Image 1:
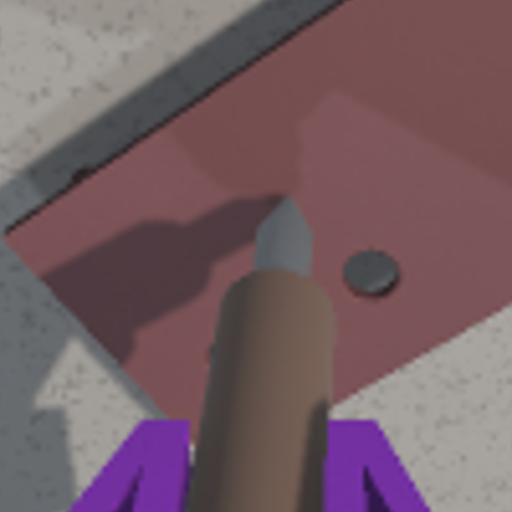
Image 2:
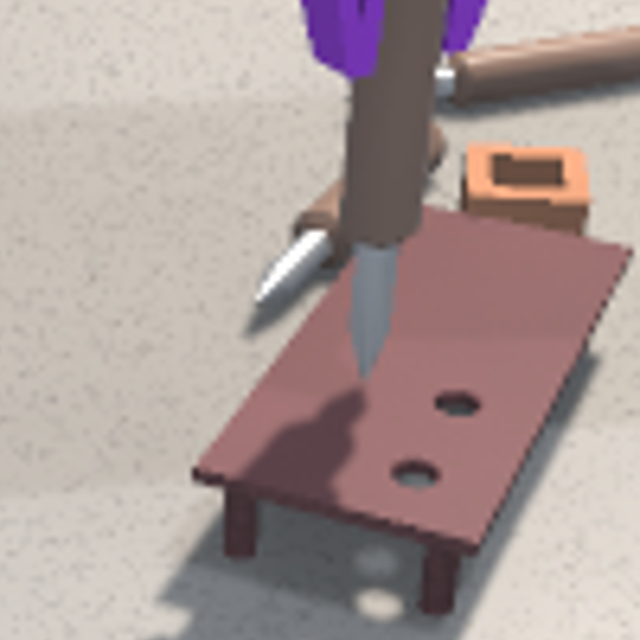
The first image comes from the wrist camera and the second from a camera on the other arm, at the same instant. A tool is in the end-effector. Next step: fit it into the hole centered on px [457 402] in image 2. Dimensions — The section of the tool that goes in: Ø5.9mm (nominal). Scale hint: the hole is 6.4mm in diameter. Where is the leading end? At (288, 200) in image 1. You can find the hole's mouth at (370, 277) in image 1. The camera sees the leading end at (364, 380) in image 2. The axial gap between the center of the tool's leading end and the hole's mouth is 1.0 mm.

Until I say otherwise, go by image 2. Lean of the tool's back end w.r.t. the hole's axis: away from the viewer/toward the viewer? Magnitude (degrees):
toward, 0.5°
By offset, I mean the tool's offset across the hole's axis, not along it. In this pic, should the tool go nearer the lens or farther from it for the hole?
Nearer
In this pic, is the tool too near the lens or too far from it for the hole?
Too far
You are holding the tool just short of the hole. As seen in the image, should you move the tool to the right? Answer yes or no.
Yes
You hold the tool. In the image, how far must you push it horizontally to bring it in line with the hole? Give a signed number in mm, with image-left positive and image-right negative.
-13.6 mm
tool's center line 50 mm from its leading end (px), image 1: (260, 475)
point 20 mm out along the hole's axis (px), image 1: (372, 373)
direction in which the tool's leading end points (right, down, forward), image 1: [0.04, -0.57, 0.82]
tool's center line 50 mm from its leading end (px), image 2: (397, 47)
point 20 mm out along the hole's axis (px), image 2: (476, 279)
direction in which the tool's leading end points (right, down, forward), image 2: [0.02, 0.76, 0.65]
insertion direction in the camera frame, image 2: [0.01, 0.76, 0.65]
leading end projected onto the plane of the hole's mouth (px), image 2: (363, 386)
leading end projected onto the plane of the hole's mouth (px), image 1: (288, 195)
